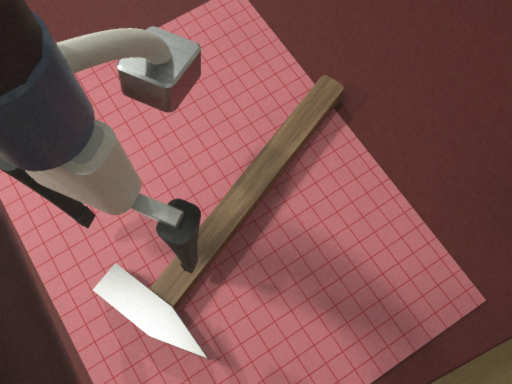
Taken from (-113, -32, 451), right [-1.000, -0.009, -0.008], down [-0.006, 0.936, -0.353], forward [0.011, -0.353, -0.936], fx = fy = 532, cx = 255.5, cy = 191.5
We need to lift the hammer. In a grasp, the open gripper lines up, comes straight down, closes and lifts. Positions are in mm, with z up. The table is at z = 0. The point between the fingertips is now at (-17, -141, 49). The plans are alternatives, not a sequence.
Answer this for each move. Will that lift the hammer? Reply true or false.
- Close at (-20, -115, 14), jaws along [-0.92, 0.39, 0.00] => true
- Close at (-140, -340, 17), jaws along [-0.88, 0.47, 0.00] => false
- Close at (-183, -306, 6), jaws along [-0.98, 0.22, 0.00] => false
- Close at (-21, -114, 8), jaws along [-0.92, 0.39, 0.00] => true
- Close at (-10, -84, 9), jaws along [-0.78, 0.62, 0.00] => false
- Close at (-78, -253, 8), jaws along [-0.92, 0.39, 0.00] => false
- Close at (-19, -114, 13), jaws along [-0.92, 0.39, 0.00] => true
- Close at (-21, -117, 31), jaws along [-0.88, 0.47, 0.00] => false
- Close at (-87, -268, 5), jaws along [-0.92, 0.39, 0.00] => false
